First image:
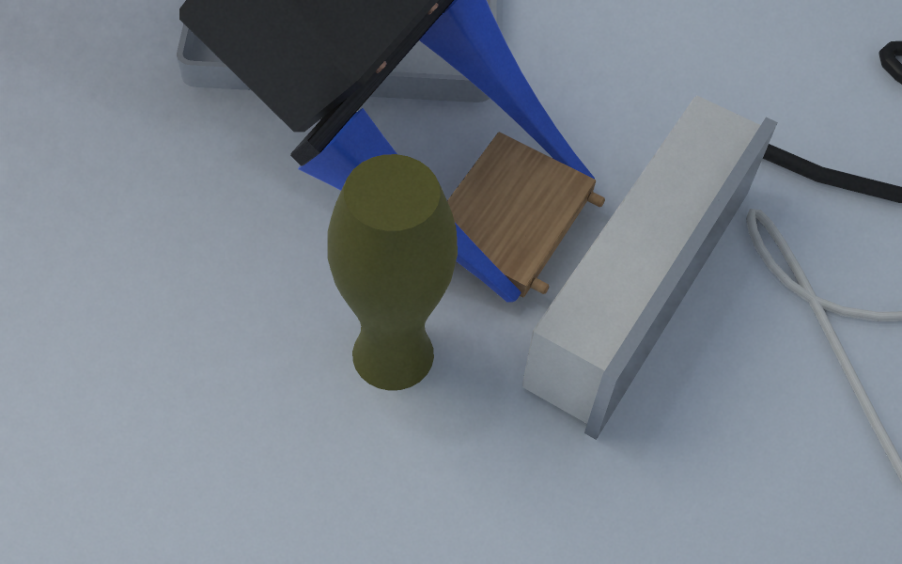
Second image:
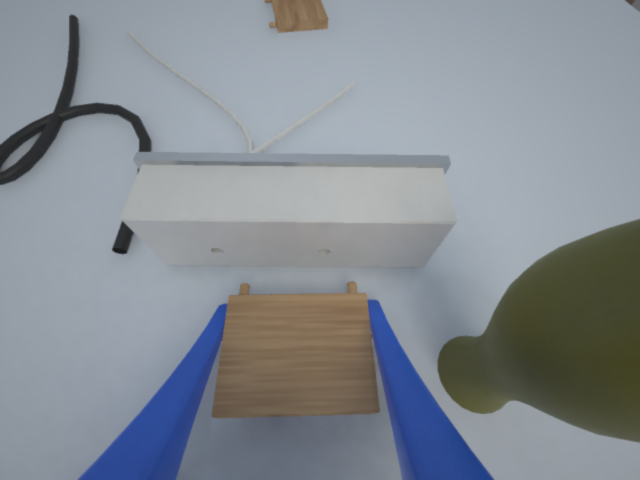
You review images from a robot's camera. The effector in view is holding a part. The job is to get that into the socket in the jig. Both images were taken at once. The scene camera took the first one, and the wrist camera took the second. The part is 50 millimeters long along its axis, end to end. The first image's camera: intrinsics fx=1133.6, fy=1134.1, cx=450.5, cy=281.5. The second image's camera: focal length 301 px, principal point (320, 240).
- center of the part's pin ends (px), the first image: (576, 245)
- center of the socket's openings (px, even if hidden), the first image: (621, 225)
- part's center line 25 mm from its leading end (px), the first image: (518, 215)
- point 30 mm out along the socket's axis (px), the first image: (551, 189)
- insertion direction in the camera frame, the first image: [0.85, 0.46, -0.26]
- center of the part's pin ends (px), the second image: (298, 283)
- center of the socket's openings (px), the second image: (270, 251)
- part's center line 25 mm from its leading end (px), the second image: (297, 342)
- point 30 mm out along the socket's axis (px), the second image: (263, 320)
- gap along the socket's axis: 11.4 mm
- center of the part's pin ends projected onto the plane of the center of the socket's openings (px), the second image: (299, 259)
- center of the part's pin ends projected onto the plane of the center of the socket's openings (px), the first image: (602, 259)
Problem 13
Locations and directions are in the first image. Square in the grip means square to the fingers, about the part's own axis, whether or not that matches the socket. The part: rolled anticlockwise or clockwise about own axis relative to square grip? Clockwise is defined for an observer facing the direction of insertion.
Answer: clockwise
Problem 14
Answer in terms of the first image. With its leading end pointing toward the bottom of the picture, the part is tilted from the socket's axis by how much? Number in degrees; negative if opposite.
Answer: 0
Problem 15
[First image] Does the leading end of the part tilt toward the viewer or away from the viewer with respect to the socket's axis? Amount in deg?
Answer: away, 3°
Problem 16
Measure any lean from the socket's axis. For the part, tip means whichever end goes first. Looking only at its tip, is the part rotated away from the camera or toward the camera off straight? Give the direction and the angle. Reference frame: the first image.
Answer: Away from the camera, 3°
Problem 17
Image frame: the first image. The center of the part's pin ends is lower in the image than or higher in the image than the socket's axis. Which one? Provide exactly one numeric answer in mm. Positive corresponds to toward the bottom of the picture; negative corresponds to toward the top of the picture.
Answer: 14.5
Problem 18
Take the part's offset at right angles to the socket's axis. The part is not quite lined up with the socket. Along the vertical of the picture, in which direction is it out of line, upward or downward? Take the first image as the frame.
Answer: Downward
